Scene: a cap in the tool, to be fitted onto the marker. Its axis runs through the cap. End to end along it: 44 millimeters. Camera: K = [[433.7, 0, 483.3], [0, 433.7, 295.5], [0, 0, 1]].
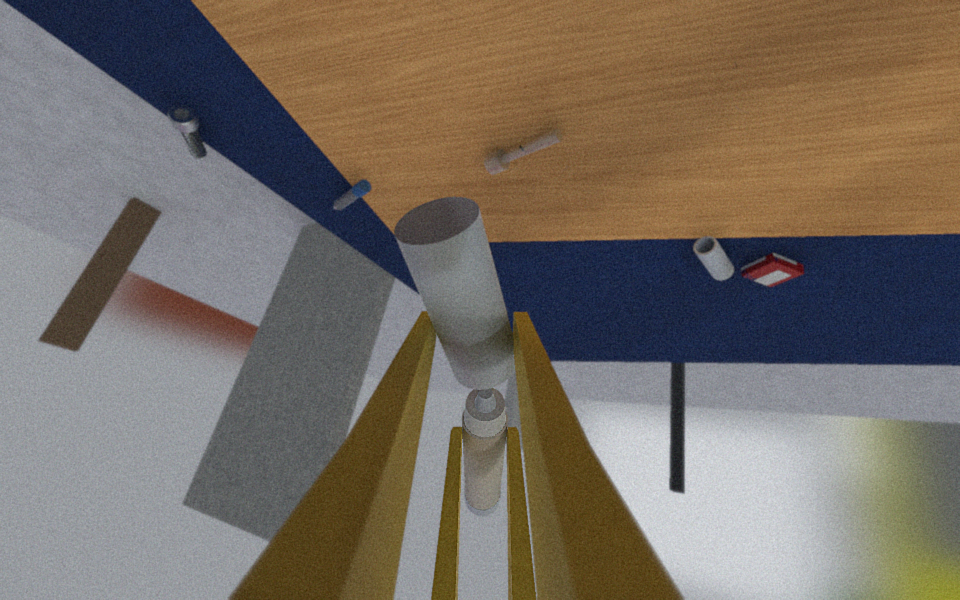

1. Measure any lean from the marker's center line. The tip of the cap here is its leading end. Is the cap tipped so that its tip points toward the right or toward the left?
Its tip points toward the right.
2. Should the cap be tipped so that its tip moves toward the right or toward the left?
Its tip should move toward the left.
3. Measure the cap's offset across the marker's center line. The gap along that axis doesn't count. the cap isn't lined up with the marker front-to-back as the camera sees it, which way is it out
back, away from the camera
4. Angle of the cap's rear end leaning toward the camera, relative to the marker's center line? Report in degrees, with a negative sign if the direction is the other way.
-5
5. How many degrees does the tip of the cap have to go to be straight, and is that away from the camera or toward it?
5°, away from the camera
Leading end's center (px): (485, 363)
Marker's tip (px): (485, 392)
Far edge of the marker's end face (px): (485, 387)
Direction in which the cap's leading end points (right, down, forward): [0.22, 0.75, 0.63]
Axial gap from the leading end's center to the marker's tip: 11.4 mm
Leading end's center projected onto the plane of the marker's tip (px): (484, 387)
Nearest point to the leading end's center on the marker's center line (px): (486, 368)
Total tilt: 15°
